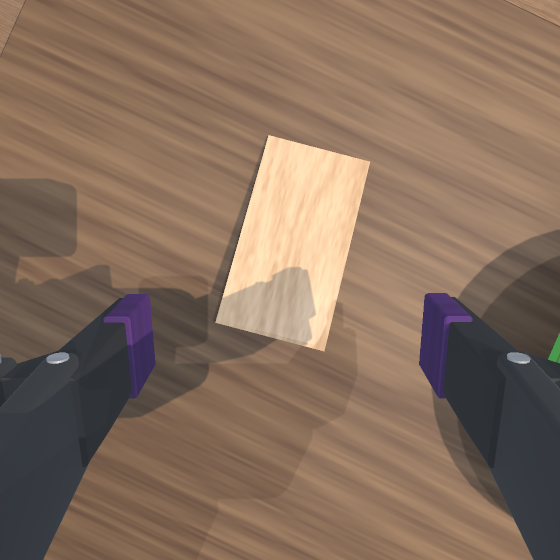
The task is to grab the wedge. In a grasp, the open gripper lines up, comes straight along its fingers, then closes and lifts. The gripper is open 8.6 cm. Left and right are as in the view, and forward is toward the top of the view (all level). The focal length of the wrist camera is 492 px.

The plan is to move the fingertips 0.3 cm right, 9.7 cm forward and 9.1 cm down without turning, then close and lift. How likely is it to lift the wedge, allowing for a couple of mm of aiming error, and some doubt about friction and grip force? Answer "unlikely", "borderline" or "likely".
unlikely

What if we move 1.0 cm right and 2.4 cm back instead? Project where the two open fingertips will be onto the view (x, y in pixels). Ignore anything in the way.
(183, 404) and (450, 404)

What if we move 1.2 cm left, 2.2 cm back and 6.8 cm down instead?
(166, 359) and (353, 359)
